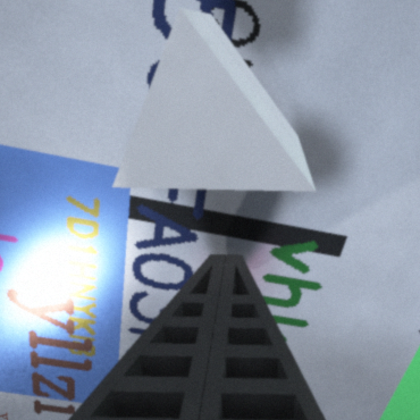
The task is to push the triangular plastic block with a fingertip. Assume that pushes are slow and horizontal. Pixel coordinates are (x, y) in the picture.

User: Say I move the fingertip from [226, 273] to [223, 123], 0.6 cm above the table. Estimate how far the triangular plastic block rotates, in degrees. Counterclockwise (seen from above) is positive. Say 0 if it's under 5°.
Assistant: 0

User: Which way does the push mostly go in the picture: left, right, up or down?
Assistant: up
